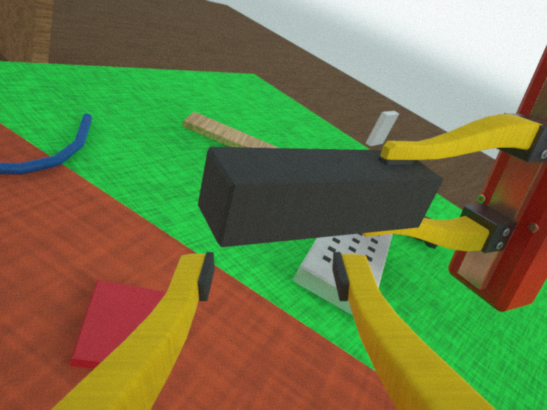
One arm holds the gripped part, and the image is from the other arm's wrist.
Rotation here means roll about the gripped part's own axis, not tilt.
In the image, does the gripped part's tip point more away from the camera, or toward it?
toward

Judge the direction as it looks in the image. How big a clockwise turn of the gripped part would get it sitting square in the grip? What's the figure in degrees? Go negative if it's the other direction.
-7

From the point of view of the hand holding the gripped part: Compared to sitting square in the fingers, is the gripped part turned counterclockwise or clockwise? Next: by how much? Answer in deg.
counterclockwise, 7 degrees
